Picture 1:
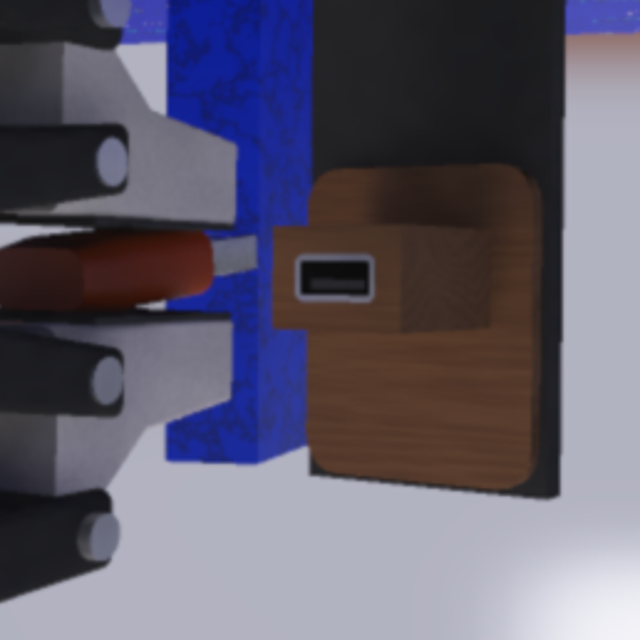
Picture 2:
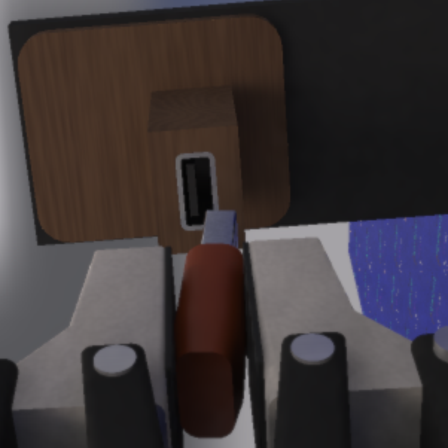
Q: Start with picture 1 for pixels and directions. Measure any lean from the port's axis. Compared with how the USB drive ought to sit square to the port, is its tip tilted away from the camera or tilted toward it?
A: Away from the camera
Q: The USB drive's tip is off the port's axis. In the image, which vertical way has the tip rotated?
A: Up
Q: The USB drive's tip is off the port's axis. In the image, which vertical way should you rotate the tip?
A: Down
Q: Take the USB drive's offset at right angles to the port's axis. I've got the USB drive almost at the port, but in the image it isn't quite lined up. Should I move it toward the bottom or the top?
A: bottom
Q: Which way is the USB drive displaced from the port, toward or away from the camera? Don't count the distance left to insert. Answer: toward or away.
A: away
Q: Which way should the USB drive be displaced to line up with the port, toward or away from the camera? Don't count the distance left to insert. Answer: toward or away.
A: toward
